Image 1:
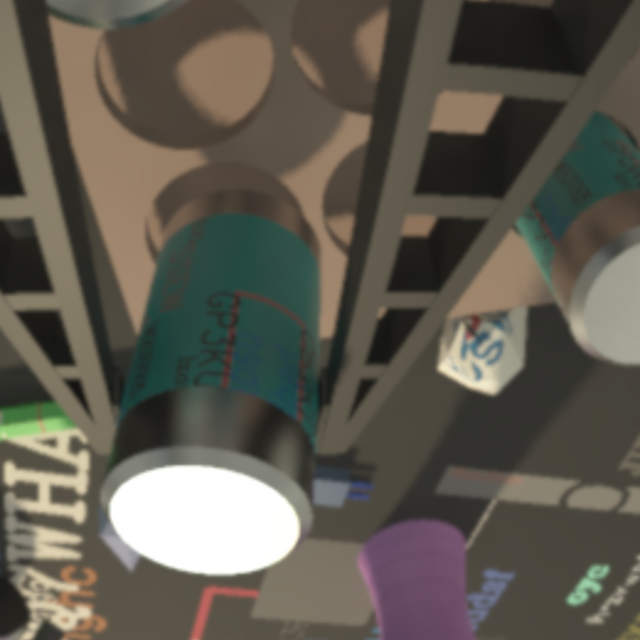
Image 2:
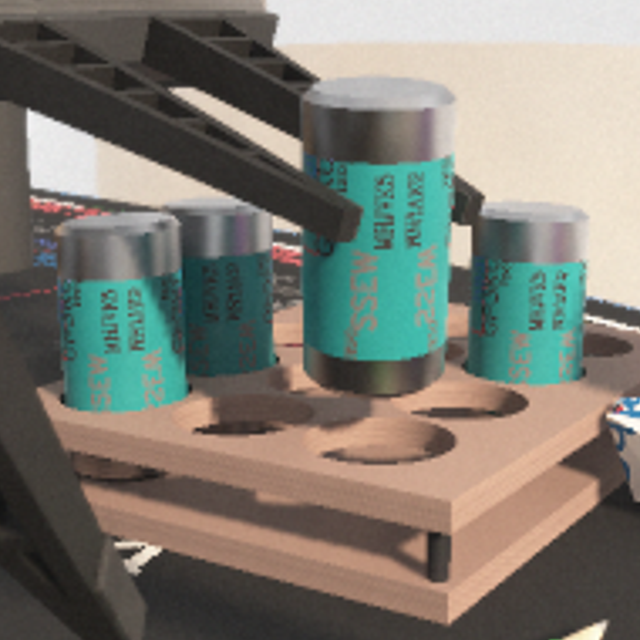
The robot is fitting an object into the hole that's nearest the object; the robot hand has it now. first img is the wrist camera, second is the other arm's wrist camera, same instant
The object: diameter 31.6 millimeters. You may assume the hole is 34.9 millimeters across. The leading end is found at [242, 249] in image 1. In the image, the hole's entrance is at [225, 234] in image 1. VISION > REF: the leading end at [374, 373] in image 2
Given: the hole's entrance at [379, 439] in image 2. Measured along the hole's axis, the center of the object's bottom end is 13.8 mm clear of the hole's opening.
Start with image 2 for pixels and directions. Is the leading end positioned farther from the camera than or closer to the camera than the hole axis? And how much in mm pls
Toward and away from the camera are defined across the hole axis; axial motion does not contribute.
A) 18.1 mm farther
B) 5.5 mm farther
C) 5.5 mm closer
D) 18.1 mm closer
B
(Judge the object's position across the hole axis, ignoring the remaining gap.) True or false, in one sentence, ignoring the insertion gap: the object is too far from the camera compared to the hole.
True, it is too far from the camera.
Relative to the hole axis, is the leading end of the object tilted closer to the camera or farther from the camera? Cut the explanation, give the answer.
farther
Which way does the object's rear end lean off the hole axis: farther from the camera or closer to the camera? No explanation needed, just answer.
closer
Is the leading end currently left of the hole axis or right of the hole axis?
left
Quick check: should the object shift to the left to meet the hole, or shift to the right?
It should shift to the right.
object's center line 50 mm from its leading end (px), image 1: [215, 445]
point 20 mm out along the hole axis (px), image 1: [226, 286]
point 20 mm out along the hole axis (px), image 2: [379, 352]
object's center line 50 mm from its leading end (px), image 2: [378, 156]
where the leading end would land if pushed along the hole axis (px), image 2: [373, 431]
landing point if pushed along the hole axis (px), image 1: [240, 215]
